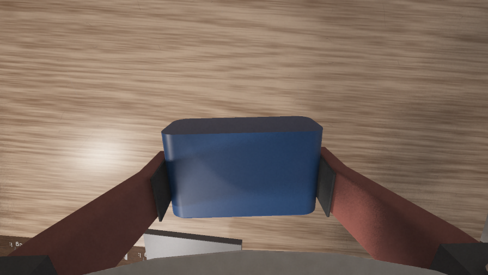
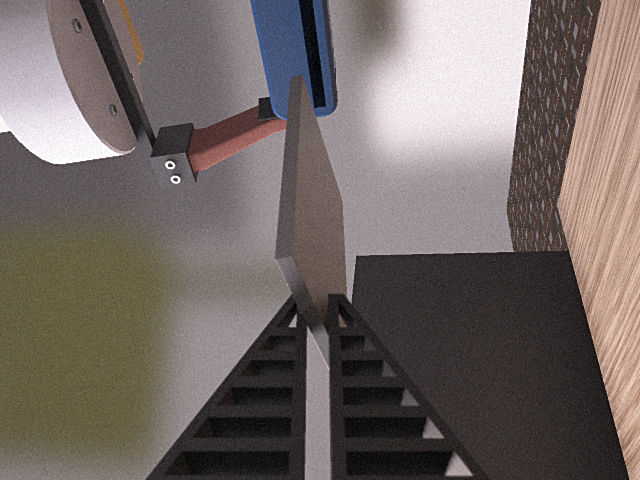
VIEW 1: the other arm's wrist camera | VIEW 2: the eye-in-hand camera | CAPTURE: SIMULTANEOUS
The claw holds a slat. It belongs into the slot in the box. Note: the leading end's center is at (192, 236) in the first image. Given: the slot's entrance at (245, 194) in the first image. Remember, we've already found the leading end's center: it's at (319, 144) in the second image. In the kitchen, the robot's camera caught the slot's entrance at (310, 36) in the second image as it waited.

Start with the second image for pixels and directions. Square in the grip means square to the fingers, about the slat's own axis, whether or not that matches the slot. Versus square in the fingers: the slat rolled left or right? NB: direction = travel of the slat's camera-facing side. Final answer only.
left
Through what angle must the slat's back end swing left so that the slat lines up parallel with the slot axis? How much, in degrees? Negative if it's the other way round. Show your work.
Leading end at (319, 144)
50 mm back along its center line: (318, 234)
If it were straight, that would be at (319, 229)
The difference has a component of 0.6 px left
At about 3.2 px/mm, that's 0.6 / 3.2 = 0.2 mm
Its back end leans asin(0.2 / 50) = 0° that way
=> 0
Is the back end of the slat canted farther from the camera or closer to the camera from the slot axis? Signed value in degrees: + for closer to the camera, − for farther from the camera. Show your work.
If it were straight, the slat would be seen about 31° from end-on
It's seen about 34° from end-on
Its back end leans 34 - 31 = 3° farther from the camera, so its leading end points closer to the camera
=> -3
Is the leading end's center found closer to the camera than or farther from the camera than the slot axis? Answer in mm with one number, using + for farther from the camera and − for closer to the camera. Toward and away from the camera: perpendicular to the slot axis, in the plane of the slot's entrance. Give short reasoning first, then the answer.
The second image: leading end at (319, 144), slot at (310, 36)
The first image: leading end at (192, 236), slot at (245, 194)
Let g be the gap along the axis, d the offset away from the second image's camera, and s the offset to the right in the second image
s ≈ 3.6 mm
In the second image it looks 38.5 mm out along the axis: 0.34 g + 0.94 d - 0.02 s = 38.5
In the first image it looks 23.0 mm out along the axis: 0.84 g + 0.08 d - 0.54 s = 23.0
Solving: g = 26.7 mm, d = 31.4 mm
=> 31.4
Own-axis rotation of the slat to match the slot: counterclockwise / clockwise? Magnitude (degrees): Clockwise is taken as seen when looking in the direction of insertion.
clockwise, 8 degrees
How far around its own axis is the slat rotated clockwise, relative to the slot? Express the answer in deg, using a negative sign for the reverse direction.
-8
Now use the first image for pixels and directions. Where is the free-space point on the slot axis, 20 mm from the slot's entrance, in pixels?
(245, 224)
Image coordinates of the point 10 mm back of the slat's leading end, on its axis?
(193, 249)
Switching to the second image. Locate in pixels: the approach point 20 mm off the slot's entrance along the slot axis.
(310, 57)
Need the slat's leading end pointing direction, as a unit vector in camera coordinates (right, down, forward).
[0.00, -0.70, 0.71]
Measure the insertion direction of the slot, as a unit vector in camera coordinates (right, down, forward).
[0.00, -0.67, 0.74]
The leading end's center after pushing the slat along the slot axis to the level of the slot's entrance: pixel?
(318, 111)
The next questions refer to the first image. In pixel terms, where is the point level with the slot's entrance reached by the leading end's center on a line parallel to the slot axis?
(187, 196)
